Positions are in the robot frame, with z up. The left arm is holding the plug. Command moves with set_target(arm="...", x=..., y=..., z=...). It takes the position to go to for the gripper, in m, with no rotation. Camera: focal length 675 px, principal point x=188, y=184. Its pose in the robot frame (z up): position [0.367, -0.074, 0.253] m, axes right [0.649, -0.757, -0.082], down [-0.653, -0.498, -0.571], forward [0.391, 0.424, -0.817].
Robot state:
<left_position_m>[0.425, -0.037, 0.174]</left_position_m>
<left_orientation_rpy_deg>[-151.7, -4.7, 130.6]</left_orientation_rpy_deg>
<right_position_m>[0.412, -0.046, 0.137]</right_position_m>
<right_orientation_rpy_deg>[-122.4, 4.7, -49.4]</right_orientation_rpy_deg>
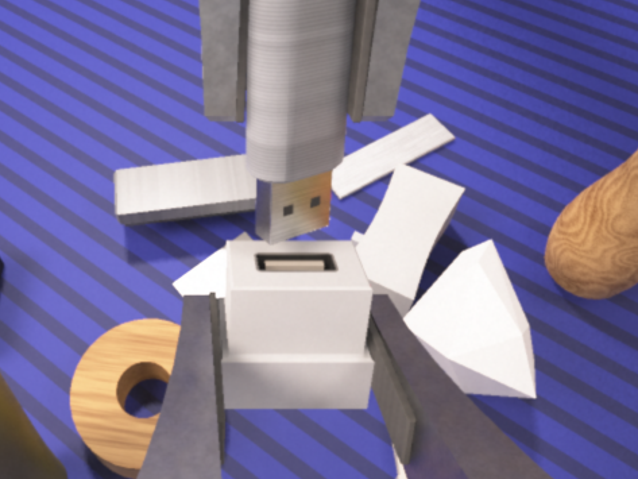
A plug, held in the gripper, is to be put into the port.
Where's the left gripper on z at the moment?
0.174
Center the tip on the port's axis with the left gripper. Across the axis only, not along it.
set_target(arm="left", x=0.422, y=-0.040, z=0.176)
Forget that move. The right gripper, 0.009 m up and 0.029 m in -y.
set_target(arm="right", x=0.412, y=-0.075, z=0.146)
